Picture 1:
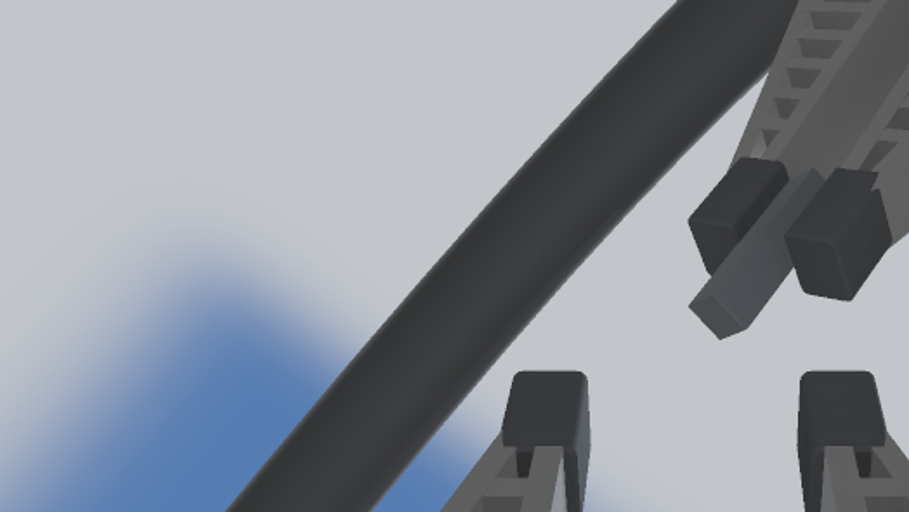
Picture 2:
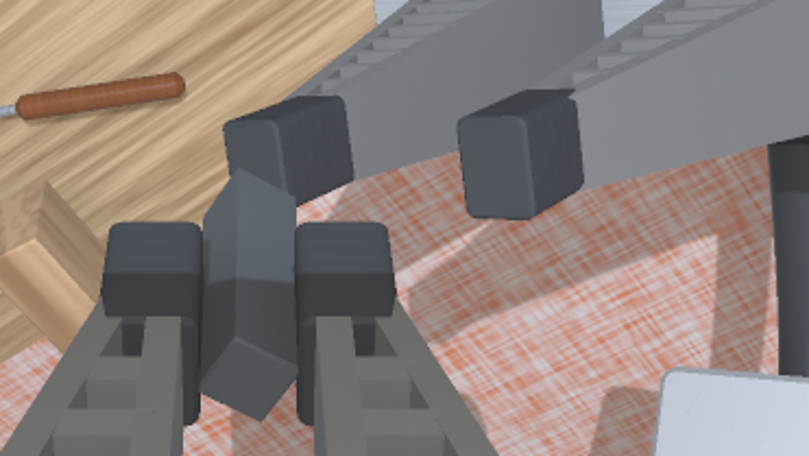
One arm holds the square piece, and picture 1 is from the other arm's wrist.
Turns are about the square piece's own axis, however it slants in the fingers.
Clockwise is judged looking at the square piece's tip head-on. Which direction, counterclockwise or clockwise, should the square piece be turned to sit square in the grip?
clockwise

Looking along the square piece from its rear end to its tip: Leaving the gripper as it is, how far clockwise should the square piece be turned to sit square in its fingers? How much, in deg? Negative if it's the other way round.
-31

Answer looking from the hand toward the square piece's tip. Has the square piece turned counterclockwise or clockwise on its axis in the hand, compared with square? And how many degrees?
clockwise, 31°

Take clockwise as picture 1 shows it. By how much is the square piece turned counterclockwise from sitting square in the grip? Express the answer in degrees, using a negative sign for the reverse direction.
31
